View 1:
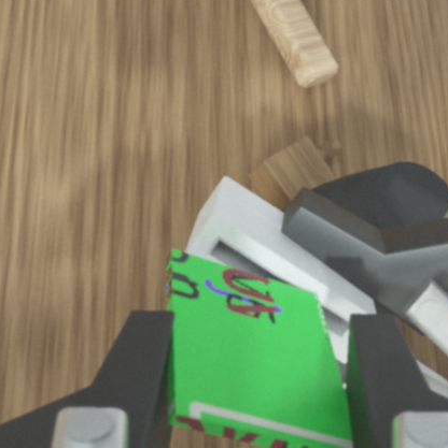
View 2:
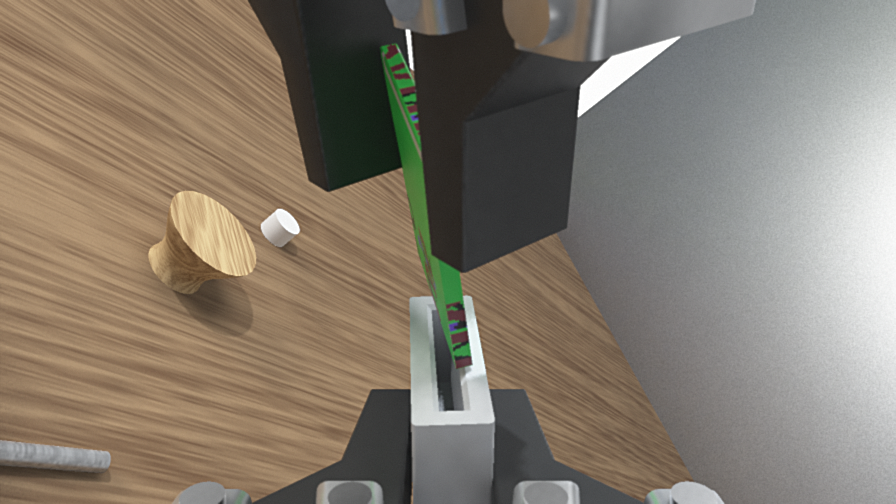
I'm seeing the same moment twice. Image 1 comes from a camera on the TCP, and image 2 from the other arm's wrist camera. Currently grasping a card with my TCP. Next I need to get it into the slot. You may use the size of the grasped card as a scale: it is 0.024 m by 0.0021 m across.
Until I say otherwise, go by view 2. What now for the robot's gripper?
Tilt the card's rear end 7 deg right and 16 deg farther from the camera, pivoting on its leading end. Roll it 9 deg clockwise, as seen from its rear end. Shift the card 6.6 mm closer to the camera. Then slide it straight in.
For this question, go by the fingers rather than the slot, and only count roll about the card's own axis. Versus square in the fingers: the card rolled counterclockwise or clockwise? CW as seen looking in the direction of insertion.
clockwise
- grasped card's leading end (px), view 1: (244, 276)
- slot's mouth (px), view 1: (281, 291)
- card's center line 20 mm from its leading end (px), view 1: (258, 369)
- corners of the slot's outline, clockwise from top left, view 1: (218, 241), (352, 325), (341, 339), (208, 255)
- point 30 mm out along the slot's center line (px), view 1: (279, 389)
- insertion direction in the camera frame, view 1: [0.02, -0.25, 0.97]
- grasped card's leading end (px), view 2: (443, 304)
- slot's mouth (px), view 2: (446, 350)
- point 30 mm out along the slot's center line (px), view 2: (446, 117)
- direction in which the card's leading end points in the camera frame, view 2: [0.12, 0.77, 0.62]
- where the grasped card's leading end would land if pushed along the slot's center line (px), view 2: (443, 325)
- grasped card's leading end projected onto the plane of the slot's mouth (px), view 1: (245, 268)
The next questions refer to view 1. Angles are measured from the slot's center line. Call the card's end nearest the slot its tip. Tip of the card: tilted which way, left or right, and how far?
9° to the left
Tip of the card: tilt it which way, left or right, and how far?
9° to the right
